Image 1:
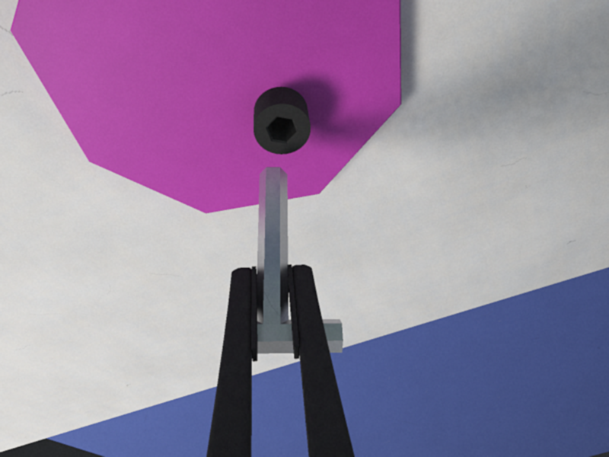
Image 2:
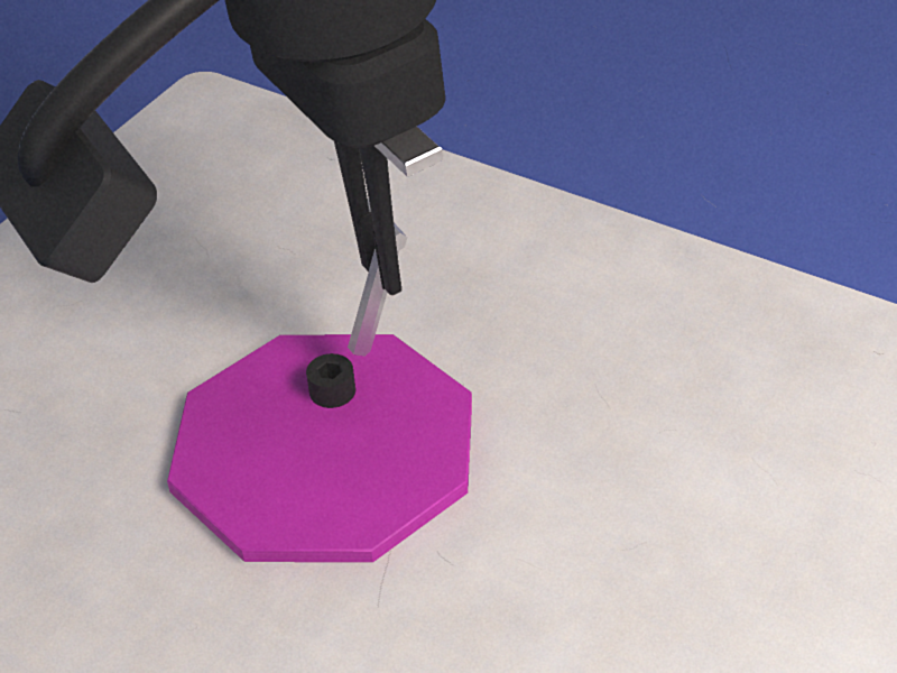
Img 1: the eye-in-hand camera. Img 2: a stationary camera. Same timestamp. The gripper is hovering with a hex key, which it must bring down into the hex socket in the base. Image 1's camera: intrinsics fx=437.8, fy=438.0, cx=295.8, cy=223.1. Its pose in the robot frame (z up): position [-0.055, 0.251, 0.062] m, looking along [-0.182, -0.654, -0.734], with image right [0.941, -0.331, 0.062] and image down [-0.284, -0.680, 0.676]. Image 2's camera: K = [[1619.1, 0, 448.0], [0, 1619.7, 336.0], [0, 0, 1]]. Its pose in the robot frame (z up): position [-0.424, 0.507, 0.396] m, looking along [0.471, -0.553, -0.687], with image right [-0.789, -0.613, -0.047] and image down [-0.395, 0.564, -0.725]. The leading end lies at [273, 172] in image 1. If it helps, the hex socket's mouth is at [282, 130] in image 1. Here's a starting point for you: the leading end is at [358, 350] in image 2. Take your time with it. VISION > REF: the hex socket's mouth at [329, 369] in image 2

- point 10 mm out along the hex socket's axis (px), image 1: [283, 146]
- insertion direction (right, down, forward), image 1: [-0.06, -0.68, 0.73]
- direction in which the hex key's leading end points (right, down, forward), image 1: [-0.02, -0.88, 0.47]
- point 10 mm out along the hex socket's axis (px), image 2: [327, 352]
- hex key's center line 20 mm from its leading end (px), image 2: [369, 311]
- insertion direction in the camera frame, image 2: [0.05, 0.72, 0.69]
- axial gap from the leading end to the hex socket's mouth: 7.0 mm
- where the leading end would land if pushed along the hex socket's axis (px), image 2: [360, 362]
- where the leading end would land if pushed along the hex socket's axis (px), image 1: [272, 161]
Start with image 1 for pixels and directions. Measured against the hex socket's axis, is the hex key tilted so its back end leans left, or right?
left
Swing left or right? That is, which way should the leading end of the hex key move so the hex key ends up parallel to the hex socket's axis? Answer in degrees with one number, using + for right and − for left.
-3
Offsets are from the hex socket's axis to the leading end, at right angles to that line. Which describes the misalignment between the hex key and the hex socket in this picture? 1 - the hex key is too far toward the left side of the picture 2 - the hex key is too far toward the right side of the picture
1
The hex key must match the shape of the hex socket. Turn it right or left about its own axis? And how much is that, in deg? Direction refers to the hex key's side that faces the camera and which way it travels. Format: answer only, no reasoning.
12 degrees right
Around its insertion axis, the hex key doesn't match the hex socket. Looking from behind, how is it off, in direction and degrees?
Counter-clockwise by 12°
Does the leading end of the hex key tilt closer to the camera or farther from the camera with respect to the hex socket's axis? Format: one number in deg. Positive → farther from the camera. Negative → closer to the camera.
-19
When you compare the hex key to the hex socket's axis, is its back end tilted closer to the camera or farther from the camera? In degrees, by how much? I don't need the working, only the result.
19 degrees farther
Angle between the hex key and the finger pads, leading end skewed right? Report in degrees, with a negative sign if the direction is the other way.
+3
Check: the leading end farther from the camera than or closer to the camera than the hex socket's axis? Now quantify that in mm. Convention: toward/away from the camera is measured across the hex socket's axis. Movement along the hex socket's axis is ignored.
12.4 mm farther
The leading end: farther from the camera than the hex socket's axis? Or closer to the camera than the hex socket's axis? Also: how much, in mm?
12.4 mm farther
